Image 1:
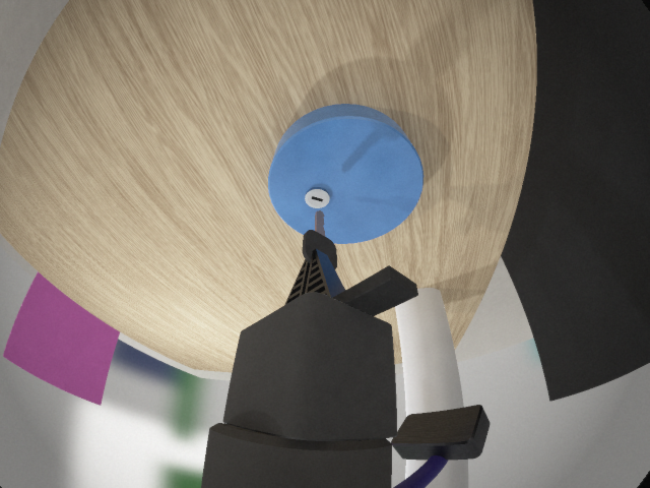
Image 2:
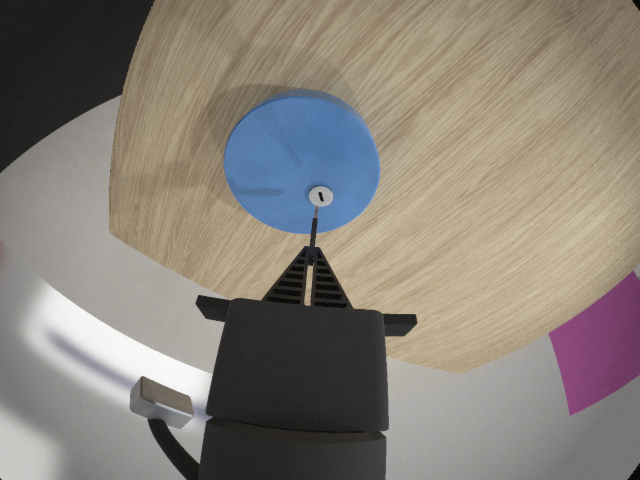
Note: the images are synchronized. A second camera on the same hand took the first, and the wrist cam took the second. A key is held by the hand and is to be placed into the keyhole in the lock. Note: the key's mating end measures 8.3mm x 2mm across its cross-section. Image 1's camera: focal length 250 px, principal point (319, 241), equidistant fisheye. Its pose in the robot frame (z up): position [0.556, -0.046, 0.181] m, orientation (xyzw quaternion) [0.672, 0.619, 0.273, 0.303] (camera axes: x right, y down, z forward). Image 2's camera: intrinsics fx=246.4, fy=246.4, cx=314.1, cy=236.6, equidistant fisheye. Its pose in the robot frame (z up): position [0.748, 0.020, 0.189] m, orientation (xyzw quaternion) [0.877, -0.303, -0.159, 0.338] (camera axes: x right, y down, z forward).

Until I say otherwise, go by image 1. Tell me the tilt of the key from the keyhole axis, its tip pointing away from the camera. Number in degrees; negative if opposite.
0
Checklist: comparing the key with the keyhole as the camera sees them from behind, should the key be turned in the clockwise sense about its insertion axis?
No
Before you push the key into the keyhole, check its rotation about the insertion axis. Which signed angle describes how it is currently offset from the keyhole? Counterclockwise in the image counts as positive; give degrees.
-19°
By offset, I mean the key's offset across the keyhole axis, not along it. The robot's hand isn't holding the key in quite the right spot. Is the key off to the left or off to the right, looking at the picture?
It's off to the right.
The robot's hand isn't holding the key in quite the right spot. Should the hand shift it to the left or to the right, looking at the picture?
It should shift it to the left.
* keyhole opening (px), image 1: (317, 199)
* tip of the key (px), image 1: (320, 211)
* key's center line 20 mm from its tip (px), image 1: (320, 232)
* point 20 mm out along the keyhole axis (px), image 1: (316, 216)
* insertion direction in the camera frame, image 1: [0.01, -0.74, 0.67]
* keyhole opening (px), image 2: (321, 196)
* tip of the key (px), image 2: (316, 207)
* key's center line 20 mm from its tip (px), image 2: (314, 225)
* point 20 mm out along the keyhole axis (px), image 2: (319, 212)
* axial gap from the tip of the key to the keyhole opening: 16 mm
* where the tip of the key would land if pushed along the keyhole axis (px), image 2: (318, 194)
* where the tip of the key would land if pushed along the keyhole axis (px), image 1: (320, 198)
